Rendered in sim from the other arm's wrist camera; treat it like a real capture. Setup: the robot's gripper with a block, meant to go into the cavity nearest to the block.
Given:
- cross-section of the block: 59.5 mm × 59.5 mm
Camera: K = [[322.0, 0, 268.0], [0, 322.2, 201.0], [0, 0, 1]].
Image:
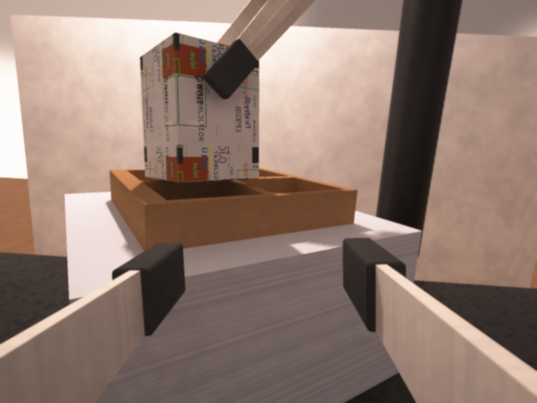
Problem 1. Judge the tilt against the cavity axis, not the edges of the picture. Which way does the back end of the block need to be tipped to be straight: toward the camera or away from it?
The back end needs to be tipped toward the camera.
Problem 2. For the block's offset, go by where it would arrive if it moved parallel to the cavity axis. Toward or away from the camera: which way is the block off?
Away from the camera
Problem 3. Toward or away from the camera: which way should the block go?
Toward the camera
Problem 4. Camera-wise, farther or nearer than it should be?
Farther
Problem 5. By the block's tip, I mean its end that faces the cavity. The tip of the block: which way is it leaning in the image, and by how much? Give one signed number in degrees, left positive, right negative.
-2°
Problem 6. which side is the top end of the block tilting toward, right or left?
left
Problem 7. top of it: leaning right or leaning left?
left
